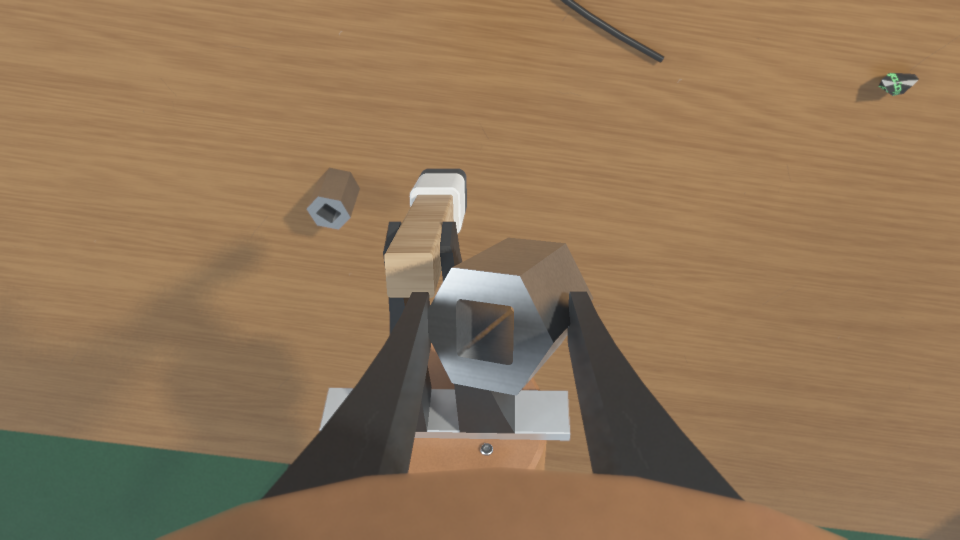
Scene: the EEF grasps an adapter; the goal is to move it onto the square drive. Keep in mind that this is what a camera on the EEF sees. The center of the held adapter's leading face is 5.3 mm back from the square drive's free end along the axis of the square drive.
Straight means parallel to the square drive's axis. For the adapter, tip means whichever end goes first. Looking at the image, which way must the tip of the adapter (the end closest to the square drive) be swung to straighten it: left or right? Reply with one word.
left
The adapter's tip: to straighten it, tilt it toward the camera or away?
Toward, by 3°.
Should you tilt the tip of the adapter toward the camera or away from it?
toward
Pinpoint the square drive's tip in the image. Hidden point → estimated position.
[409, 275]
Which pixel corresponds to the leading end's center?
[535, 290]
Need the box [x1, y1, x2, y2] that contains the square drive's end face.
[384, 253, 434, 297]
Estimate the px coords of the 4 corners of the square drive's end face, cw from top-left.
[384, 253], [432, 253], [434, 297], [387, 297]
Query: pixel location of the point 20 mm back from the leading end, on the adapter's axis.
[507, 313]
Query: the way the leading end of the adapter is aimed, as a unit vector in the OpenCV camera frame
[0.39, -0.25, 0.89]
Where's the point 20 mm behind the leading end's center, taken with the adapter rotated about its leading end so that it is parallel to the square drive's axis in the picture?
[537, 324]
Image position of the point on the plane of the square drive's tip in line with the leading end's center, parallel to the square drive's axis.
[534, 282]
